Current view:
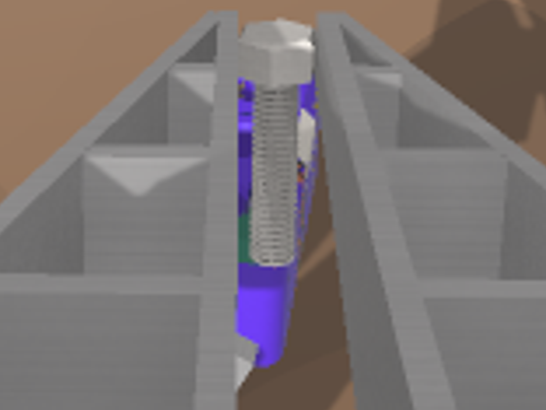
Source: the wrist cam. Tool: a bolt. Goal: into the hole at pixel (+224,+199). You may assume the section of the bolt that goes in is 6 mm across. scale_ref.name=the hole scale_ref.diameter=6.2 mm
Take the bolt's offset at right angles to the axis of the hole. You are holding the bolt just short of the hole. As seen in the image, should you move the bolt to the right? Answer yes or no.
No
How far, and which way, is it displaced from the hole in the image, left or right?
7 mm right
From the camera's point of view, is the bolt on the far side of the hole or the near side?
The near side
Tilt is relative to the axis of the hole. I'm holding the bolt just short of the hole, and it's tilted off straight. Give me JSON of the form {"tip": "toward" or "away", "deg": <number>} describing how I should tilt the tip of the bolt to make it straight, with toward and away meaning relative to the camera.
{"tip": "away", "deg": 16}
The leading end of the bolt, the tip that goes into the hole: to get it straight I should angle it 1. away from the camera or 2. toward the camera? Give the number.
1
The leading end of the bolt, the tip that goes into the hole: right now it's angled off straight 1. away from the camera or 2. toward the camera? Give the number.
2
